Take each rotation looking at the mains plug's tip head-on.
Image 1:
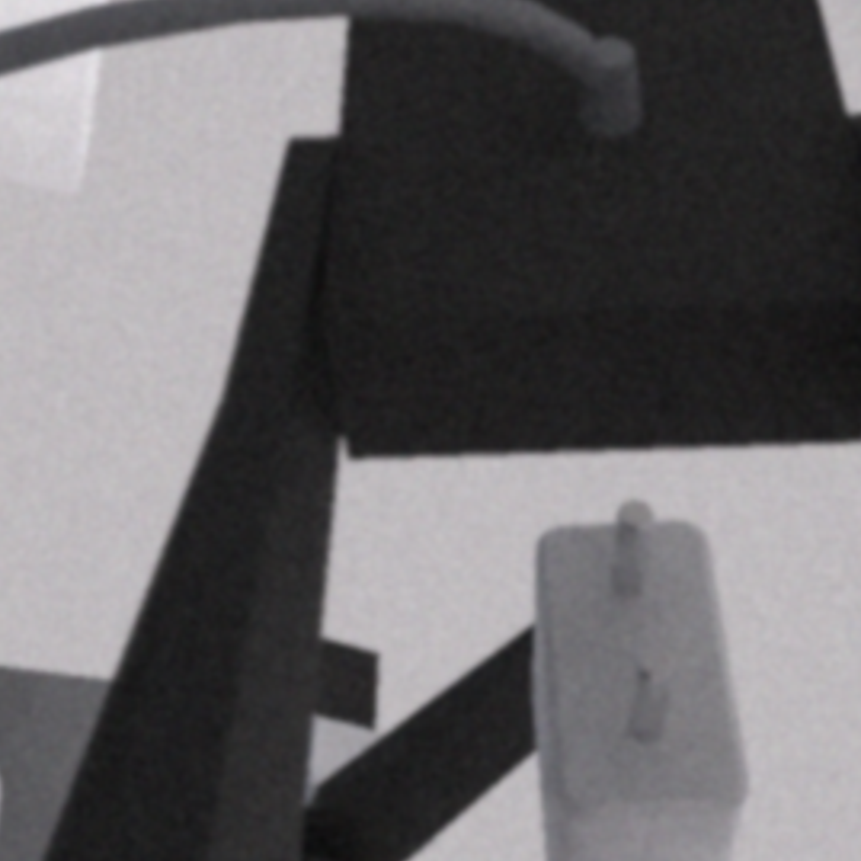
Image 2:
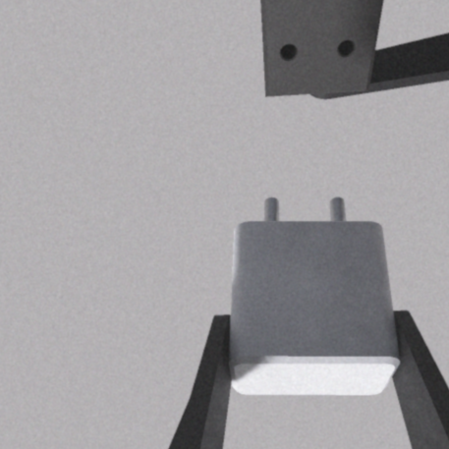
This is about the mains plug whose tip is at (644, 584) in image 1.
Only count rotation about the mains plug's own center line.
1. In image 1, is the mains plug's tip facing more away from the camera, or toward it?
toward

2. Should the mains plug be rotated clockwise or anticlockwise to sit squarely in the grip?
clockwise

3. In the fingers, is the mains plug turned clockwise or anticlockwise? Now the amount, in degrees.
2.9 degrees anticlockwise
